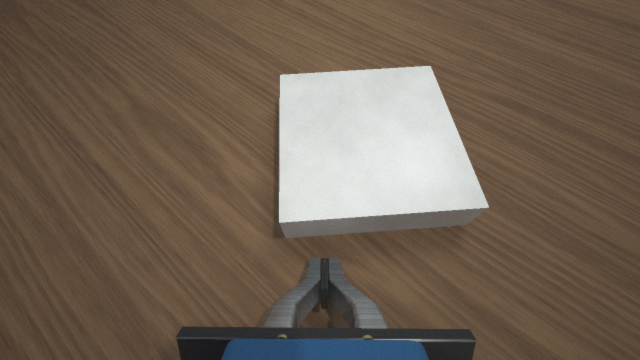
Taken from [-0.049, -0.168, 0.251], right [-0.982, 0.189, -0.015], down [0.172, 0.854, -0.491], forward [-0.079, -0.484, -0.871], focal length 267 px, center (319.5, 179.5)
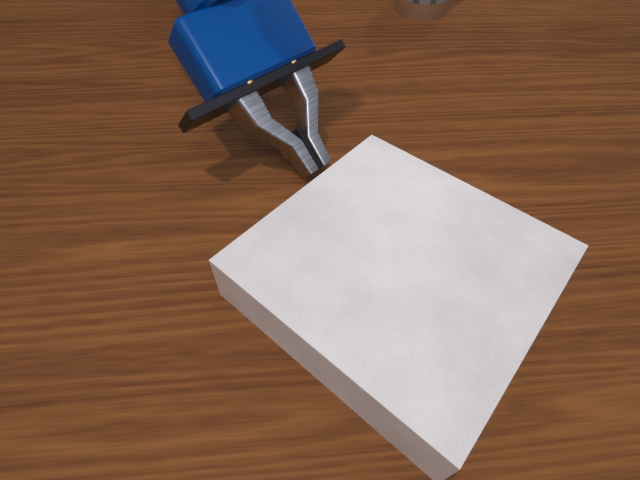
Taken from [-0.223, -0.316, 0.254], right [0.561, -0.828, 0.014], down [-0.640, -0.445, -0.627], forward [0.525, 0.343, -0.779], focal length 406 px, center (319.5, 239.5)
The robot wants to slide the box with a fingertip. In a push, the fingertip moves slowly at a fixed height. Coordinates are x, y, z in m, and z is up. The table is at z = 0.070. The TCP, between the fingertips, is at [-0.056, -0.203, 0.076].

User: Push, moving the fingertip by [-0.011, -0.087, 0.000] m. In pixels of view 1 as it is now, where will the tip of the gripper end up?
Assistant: [316, 153]

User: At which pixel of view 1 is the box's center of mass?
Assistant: [365, 143]

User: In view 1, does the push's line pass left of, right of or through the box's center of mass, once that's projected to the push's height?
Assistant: Left of it

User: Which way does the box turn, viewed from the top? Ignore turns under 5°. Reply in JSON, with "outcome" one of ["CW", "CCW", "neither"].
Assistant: {"outcome": "CW"}
